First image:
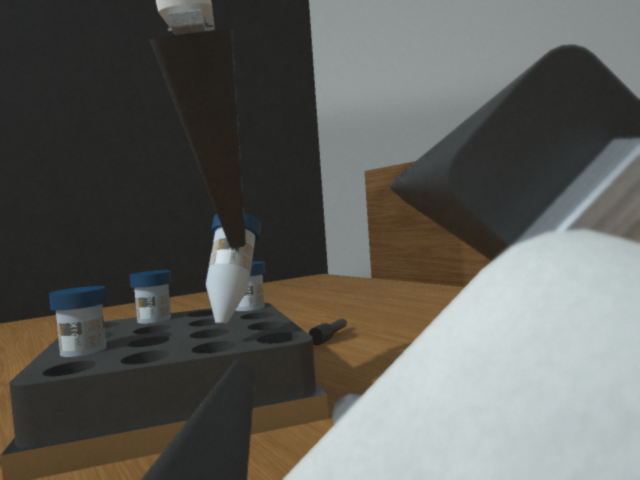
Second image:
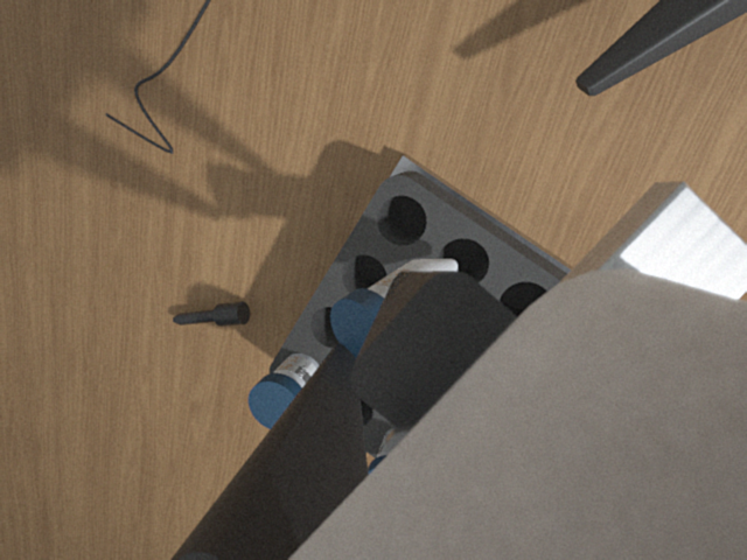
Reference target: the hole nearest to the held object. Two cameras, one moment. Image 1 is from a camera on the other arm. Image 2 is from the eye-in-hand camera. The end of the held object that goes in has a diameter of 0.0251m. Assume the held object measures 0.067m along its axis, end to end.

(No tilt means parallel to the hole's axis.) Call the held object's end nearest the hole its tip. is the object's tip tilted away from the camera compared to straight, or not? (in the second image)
no
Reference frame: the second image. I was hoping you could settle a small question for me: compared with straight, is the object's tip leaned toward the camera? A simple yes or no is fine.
Yes
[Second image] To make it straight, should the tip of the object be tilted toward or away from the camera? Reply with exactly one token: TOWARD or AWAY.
AWAY
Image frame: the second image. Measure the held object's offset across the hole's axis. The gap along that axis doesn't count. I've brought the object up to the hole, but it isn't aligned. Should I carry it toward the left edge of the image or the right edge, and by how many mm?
The right edge, 5 mm
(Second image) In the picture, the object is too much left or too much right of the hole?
Too much left
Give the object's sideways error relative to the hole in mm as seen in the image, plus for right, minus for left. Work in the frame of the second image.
-5 mm
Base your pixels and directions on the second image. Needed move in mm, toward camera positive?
-1 mm
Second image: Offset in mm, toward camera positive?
1 mm
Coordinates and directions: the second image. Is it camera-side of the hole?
Yes.
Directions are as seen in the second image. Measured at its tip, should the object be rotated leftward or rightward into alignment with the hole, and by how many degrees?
Leftward, 22°
